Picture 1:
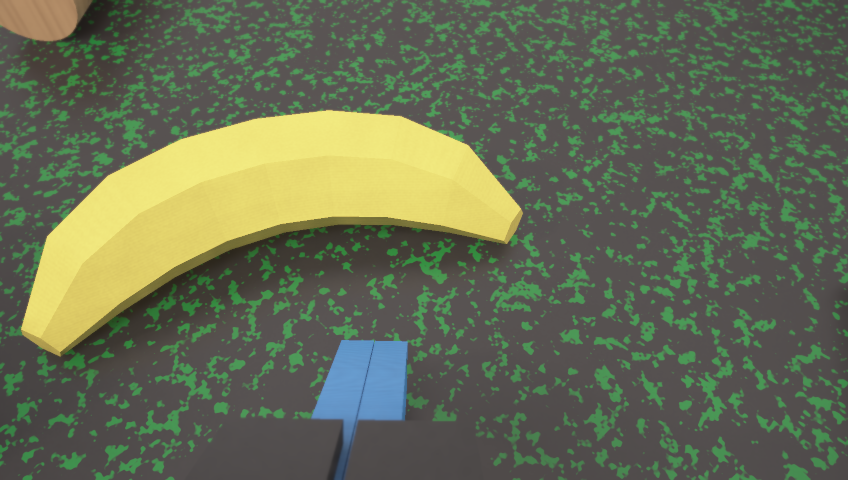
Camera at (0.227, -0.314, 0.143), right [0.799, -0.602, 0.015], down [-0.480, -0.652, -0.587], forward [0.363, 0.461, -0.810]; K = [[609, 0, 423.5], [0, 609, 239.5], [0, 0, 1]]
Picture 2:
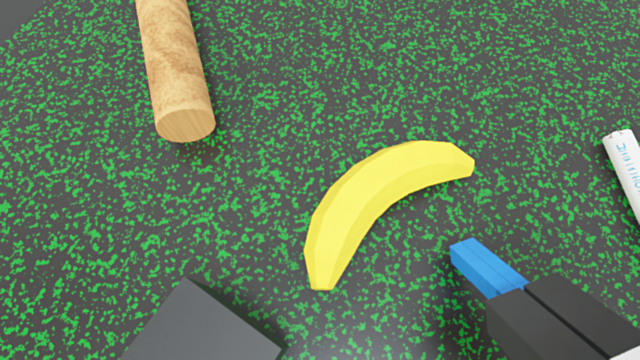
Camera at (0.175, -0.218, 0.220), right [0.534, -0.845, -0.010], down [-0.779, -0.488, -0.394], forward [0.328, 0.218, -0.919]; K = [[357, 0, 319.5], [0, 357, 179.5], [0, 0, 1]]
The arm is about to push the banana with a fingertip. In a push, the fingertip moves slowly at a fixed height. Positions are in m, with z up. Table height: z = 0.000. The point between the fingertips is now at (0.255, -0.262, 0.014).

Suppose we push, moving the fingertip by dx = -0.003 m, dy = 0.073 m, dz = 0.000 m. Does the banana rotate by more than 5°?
Yes
